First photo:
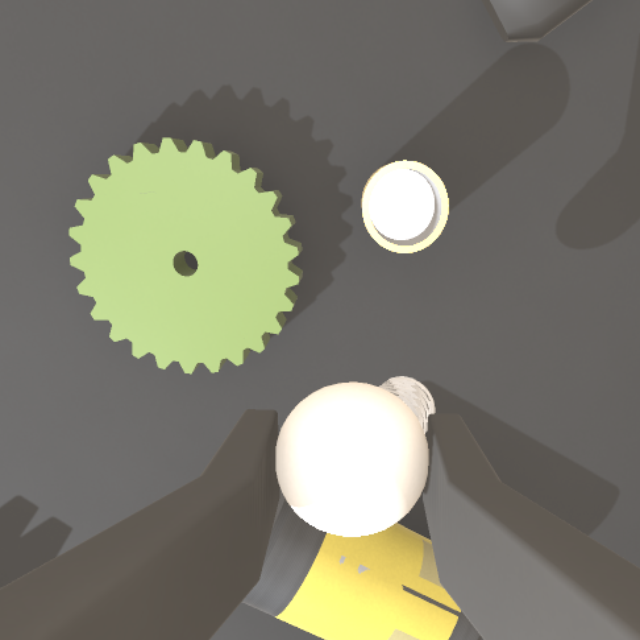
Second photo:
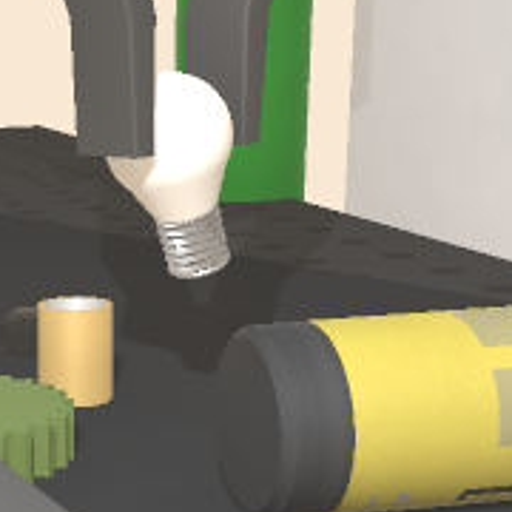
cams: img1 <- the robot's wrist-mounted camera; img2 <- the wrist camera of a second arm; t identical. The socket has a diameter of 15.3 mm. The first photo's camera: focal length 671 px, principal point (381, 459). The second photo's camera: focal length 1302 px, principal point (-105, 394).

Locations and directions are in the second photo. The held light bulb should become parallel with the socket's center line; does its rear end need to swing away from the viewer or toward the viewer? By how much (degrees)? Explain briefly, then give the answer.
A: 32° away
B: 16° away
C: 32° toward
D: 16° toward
If it were straight, the held light bulb would be seen about 80° from end-on
It's seen about 64° from end-on
Its rear end leans 80 - 64 = 16° toward the viewer, so its leading end points away from the viewer
Answer: B
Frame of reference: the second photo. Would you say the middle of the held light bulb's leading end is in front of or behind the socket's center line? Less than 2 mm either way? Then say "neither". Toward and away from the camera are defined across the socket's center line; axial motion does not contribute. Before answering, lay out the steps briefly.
Leading end at (199, 263), socket at (74, 304)
Gap along the axis ≈ 14.6 mm
Pushed straight in, it lands at (198, 328)
Its miss has a component of 24.5 px toward the viewer
Scale that way ≈ 0.92 px/mm
Offset = 24.5 / 0.92 = 26.6 mm
Answer: In front
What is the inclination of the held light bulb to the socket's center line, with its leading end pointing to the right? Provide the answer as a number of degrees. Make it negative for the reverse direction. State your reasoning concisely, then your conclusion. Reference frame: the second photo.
Leading end at (199, 263)
30 mm back along its center line: (167, 138)
If it were straight, that would be at (202, 124)
The difference has a component of 35.7 px to the left
At about 4.84 px/mm, that's 35.7 / 4.84 = 7.4 mm
Its rear end leans asin(7.4 / 30) = 14° that way, so its leading end points to the right
Answer: 14
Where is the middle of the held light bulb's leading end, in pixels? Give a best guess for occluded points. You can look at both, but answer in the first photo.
(404, 407)
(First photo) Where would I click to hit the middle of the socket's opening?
(405, 208)
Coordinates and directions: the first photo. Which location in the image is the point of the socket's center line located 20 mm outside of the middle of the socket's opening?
(412, 213)
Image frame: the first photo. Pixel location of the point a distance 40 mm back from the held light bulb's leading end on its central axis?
(330, 481)
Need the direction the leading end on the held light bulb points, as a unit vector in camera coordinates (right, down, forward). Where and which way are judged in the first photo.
[0.33, -0.37, 0.87]
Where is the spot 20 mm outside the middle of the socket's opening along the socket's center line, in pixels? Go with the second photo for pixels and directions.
(74, 223)
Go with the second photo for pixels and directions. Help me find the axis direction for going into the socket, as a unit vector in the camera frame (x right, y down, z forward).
[0.04, 0.96, 0.27]
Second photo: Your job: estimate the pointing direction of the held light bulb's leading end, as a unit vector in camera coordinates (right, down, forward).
[0.33, 0.83, 0.46]
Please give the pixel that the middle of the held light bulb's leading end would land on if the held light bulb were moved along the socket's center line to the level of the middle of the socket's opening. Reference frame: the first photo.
(400, 387)
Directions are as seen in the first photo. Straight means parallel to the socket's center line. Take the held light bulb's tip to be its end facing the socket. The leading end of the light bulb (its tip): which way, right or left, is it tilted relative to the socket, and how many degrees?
Right, 21°
